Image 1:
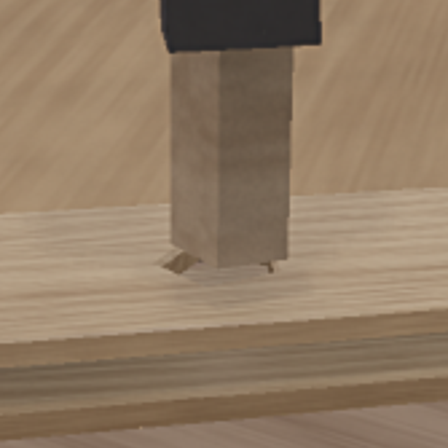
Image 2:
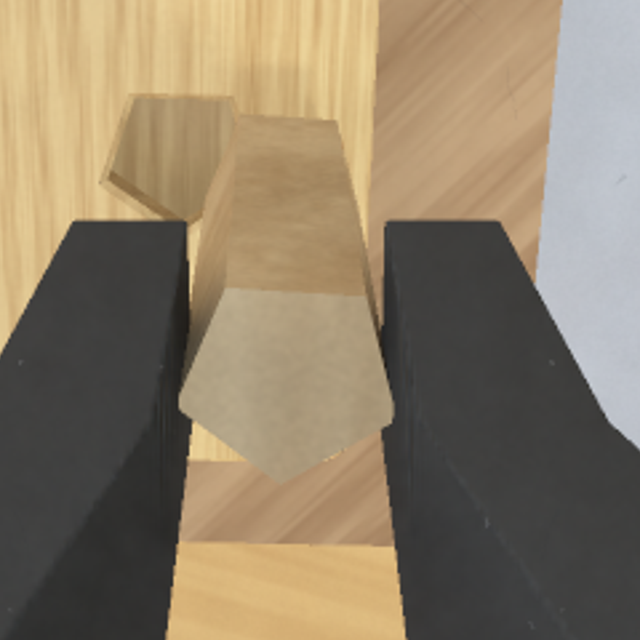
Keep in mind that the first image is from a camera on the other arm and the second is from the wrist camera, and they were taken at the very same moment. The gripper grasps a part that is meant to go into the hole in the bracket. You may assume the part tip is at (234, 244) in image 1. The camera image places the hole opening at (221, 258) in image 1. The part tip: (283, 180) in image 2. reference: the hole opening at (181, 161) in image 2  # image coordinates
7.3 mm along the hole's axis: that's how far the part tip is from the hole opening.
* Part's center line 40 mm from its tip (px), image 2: (288, 348)

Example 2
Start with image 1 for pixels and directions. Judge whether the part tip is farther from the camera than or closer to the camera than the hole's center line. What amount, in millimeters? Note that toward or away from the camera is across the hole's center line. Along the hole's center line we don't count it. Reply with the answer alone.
Closer, 11.2 mm

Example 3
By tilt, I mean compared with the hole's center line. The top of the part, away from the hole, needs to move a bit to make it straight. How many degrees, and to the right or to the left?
3° to the left
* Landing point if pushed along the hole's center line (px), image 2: (283, 155)
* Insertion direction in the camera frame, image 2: [0.00, -0.33, 0.94]
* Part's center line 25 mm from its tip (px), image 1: (236, 70)

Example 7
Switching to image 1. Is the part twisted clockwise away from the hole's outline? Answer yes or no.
Yes

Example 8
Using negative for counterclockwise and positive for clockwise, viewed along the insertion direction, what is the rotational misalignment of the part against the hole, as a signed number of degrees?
+3°
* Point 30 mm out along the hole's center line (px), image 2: (156, 281)
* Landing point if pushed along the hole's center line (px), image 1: (236, 291)

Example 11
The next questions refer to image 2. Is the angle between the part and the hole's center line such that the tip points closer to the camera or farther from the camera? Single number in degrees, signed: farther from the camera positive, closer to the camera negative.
3

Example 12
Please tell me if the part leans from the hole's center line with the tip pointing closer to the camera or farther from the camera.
Farther
